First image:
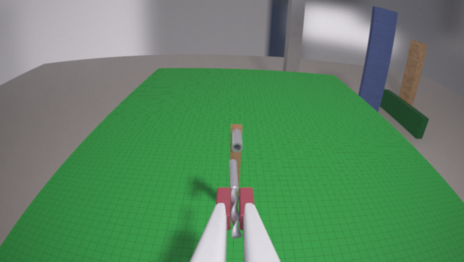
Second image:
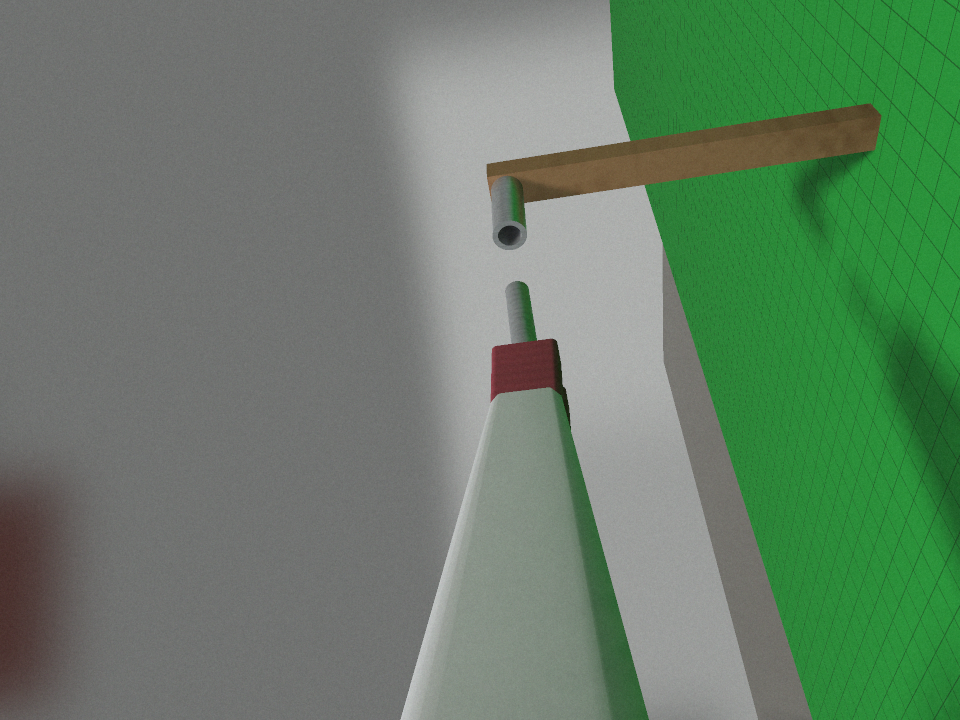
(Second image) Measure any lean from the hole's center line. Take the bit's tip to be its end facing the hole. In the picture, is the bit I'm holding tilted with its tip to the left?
Yes
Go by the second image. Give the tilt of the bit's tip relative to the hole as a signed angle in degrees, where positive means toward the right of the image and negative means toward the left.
-2.5°
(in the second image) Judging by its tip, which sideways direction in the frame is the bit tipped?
Left
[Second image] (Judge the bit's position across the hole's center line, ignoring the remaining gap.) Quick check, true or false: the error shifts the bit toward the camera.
False
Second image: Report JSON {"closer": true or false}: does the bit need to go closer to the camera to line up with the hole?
{"closer": true}
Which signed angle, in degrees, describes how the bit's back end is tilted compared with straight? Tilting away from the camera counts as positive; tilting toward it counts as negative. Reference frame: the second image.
-1.6°
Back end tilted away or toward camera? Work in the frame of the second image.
toward
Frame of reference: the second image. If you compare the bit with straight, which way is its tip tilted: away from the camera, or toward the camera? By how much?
Away from the camera, 1.6 degrees
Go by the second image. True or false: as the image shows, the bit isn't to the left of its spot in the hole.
True
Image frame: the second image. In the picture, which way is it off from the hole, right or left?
right
